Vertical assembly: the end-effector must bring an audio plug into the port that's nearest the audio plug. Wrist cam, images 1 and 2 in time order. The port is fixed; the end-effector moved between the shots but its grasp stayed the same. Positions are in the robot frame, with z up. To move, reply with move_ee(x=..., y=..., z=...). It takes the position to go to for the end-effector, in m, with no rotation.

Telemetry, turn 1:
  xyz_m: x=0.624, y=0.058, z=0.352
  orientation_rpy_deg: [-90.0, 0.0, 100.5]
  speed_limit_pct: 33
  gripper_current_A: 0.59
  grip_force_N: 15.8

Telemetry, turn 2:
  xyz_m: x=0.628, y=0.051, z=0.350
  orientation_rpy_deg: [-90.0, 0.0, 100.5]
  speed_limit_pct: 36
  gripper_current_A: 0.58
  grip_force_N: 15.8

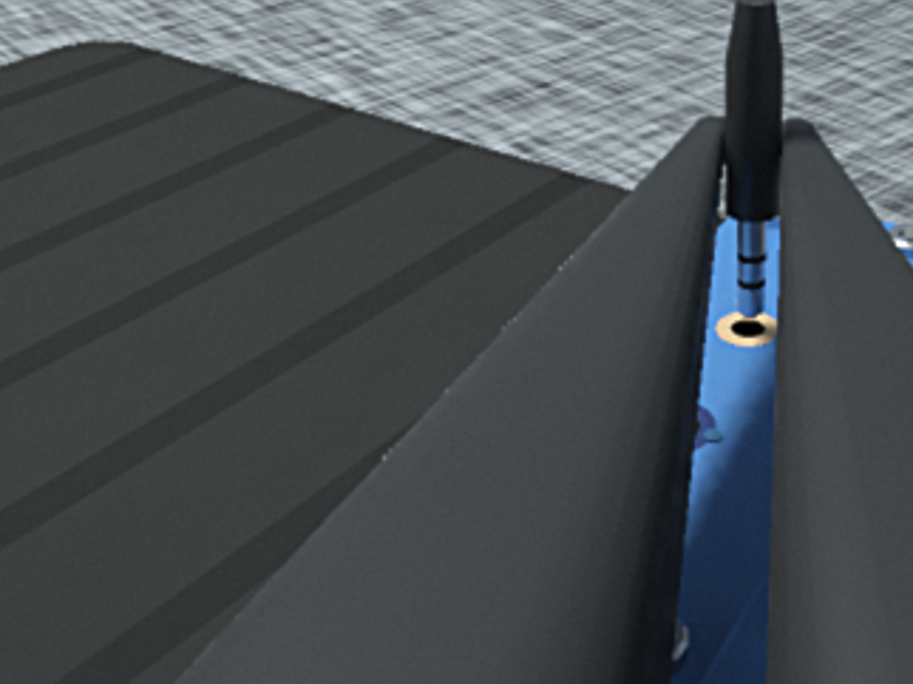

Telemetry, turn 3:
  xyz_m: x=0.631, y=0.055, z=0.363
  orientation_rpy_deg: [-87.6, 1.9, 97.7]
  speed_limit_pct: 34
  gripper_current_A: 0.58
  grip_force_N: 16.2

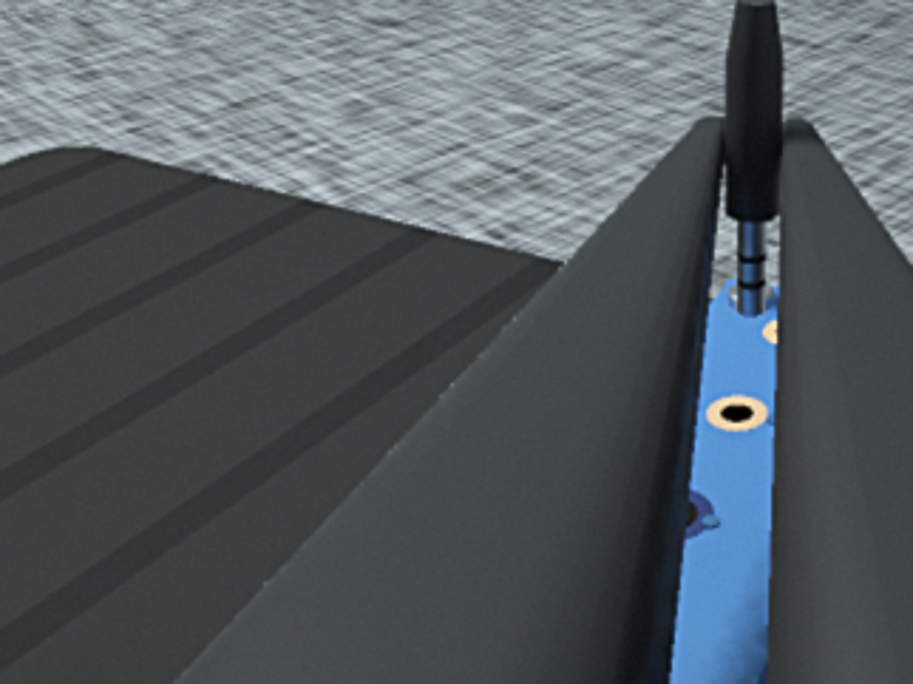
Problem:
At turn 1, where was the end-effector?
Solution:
x=0.624, y=0.058, z=0.352
